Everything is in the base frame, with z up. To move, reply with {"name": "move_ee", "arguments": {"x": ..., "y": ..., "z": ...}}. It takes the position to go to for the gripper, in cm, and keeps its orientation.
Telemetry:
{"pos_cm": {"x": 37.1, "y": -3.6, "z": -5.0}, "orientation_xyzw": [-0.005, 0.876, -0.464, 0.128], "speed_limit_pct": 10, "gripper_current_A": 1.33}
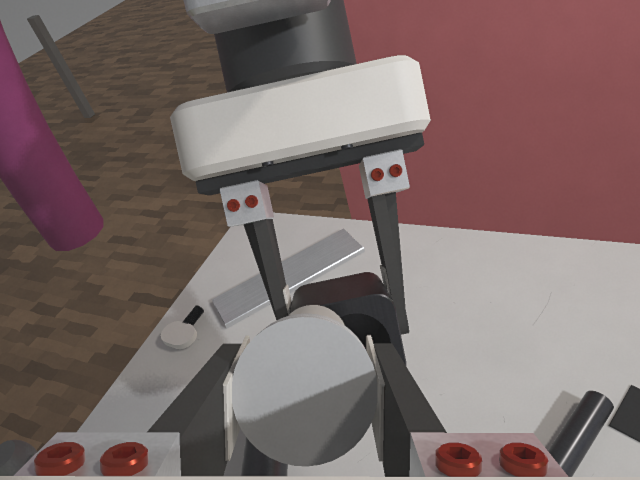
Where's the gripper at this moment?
{"x": 37.1, "y": -3.6, "z": -5.0}
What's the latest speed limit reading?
10%
